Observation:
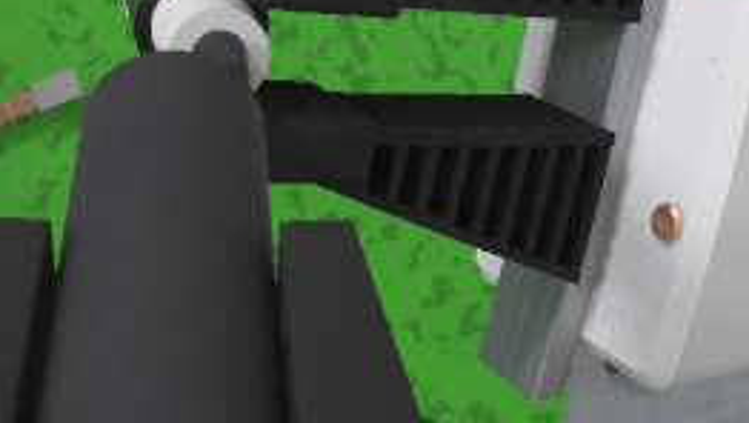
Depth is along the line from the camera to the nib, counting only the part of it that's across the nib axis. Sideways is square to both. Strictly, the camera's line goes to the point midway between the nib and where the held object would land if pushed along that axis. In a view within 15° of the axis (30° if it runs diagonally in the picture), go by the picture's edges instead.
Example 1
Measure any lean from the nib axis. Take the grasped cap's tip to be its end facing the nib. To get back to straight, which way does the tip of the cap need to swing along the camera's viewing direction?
Away from the camera

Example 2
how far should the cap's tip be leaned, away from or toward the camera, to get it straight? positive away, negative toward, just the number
+11°

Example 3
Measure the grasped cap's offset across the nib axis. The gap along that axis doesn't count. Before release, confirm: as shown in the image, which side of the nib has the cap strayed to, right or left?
Left

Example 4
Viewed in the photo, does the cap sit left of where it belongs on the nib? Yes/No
Yes

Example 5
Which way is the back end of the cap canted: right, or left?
It's canted left.

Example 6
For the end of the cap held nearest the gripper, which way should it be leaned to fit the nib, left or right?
right
